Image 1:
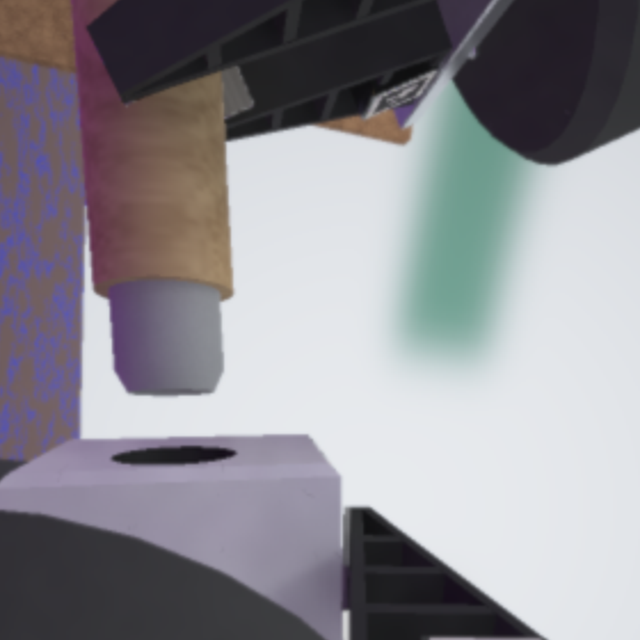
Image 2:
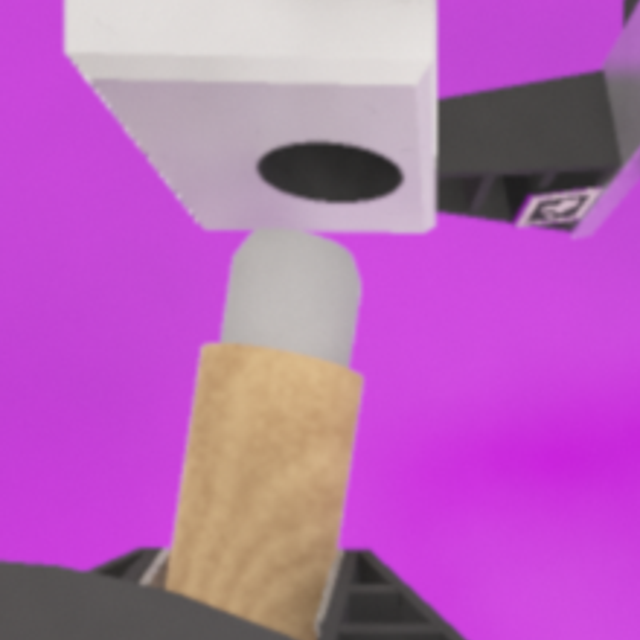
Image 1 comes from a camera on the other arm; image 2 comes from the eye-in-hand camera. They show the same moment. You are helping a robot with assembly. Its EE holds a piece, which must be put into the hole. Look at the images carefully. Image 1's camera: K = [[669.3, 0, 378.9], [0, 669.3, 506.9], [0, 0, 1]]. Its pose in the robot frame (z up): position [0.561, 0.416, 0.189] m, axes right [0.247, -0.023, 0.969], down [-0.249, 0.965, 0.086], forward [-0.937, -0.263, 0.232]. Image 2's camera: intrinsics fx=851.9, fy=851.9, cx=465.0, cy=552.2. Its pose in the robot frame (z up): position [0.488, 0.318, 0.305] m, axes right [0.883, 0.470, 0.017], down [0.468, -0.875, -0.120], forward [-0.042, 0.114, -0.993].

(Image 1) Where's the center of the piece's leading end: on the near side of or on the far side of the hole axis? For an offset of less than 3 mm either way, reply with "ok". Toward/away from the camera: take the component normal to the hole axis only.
Far side
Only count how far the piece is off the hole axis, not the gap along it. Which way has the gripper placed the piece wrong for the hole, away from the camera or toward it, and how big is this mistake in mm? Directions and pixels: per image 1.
Away from the camera, 4.5 mm.
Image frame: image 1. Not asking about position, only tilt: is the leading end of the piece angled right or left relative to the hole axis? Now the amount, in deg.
0°
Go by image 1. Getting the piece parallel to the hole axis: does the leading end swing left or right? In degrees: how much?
0°
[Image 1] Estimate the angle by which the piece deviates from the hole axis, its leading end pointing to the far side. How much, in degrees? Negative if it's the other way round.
-9
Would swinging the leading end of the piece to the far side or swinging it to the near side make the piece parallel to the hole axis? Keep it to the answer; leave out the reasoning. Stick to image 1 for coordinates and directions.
Far side
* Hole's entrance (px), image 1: [175, 455]
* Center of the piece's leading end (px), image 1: [171, 392]
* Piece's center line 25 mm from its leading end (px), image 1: [163, 256]
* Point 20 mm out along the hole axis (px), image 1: [167, 344]
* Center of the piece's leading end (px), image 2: [302, 247]
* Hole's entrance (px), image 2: [331, 175]
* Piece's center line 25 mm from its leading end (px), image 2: [277, 406]
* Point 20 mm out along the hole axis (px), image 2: [330, 304]
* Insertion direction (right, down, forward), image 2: [0.01, -1.00, -0.02]
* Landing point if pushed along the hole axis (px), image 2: [302, 175]
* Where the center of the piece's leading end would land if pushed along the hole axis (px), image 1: [175, 451]
